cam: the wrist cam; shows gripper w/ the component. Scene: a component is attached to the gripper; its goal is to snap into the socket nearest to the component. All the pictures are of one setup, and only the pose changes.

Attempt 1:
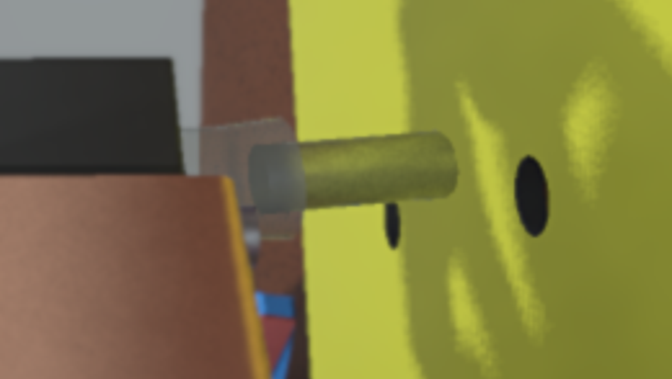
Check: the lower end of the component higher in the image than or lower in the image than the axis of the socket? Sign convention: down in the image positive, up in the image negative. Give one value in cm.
-0.36
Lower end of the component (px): x=442, y=163
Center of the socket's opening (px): x=531, y=195
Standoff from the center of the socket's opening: 1.14 cm

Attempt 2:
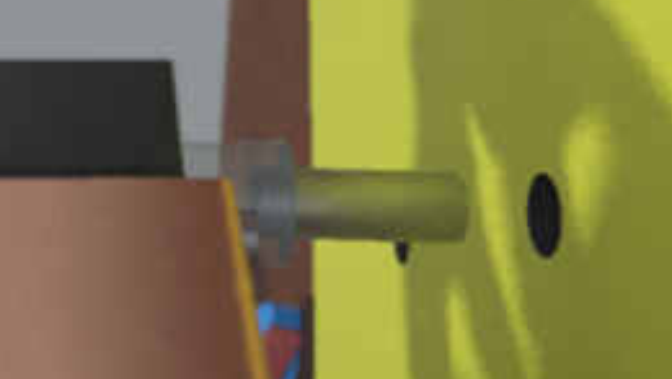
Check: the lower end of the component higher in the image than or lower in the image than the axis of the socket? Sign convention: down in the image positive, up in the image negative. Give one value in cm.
-0.04
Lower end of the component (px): x=457, y=207
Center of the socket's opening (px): x=543, y=215
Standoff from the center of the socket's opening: 1.05 cm

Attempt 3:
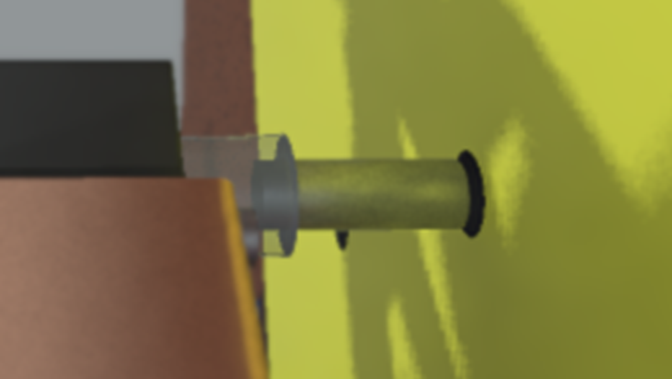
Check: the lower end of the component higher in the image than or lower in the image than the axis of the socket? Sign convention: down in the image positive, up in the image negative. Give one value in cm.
0.00
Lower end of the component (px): x=457, y=193
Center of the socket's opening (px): x=468, y=193
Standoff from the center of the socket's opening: 0.12 cm

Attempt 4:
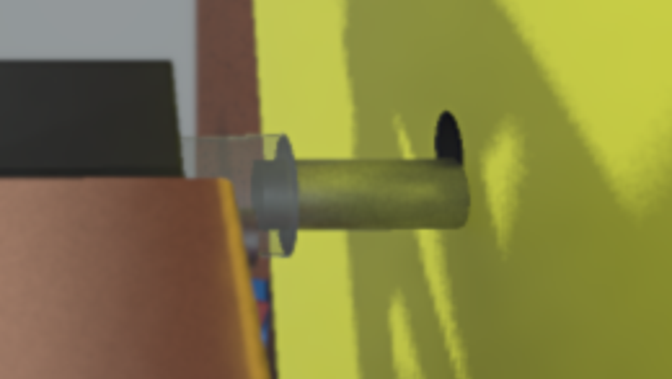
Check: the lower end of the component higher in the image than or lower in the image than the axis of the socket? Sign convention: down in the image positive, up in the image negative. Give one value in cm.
0.44
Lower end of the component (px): x=457, y=193
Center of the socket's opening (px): x=448, y=152
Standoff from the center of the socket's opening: 0.02 cm

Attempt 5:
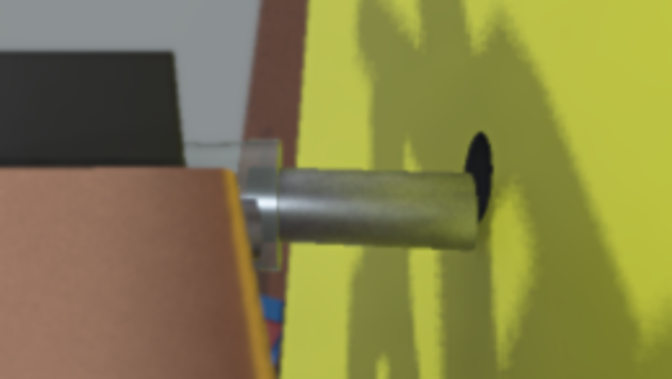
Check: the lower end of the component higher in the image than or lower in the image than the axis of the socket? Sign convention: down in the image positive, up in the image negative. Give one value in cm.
0.33
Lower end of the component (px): x=472, y=211
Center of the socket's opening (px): x=477, y=177
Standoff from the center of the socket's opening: 0.11 cm

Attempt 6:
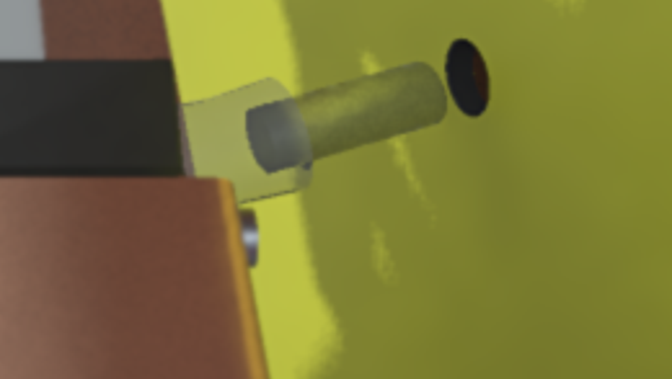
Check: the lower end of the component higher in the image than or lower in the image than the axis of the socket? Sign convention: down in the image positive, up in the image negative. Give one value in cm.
0.09
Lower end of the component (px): x=428, y=91
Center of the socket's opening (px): x=466, y=77
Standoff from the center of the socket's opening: 0.44 cm

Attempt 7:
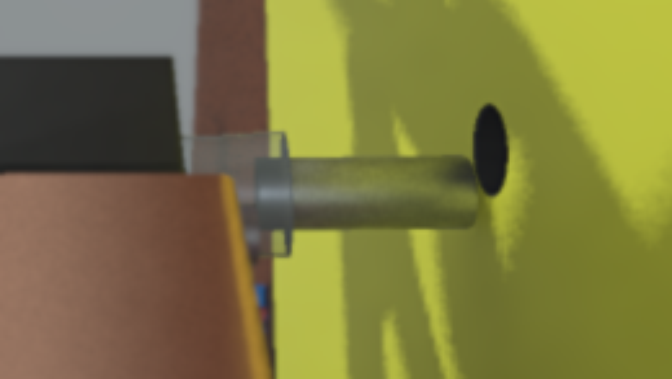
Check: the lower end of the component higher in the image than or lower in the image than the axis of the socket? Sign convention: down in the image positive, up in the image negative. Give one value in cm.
0.42
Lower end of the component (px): x=467, y=191
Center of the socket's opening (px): x=490, y=150
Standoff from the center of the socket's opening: 0.09 cm

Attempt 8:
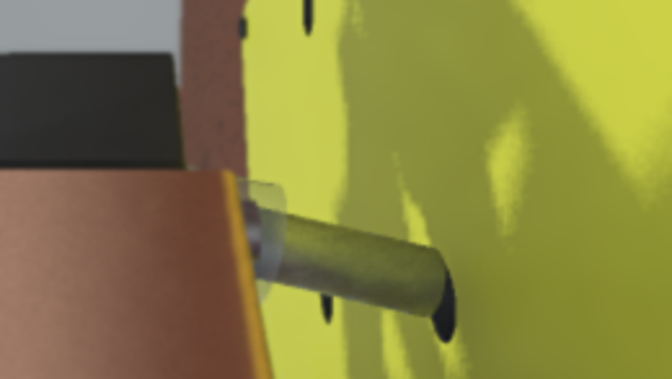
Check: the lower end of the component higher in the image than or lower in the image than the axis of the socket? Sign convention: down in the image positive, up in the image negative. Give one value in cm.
-0.19
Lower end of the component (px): x=430, y=282
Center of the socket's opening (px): x=441, y=300
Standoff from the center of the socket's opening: 0.28 cm
